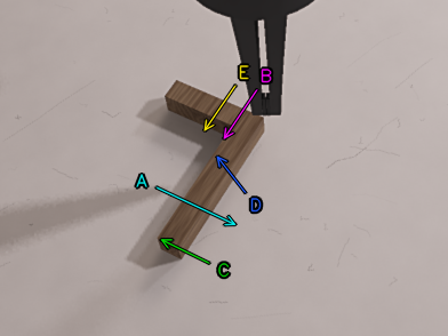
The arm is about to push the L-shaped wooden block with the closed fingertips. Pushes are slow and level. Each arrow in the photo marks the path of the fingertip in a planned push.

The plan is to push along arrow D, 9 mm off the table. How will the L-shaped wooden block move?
It slides along with almost no turn.
